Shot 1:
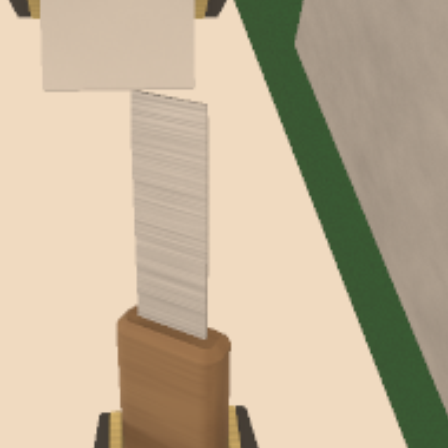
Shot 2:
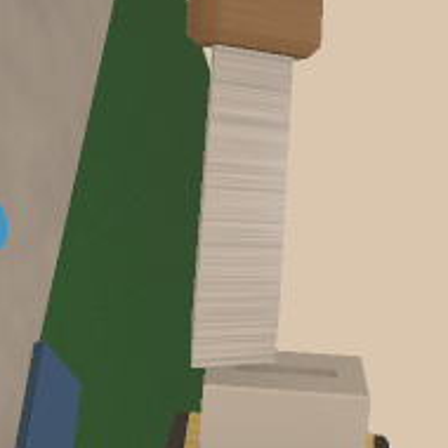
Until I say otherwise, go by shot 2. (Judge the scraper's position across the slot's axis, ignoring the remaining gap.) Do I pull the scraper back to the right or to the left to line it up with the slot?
right
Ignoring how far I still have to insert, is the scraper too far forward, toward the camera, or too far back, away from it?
It's too far forward.
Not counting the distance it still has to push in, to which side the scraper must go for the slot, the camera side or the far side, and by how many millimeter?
To the far side, 2.4 mm.
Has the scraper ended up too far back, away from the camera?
No
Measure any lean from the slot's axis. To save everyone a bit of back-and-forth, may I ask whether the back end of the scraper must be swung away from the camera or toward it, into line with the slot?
Toward
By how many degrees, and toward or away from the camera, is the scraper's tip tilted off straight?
20 degrees, toward the camera.
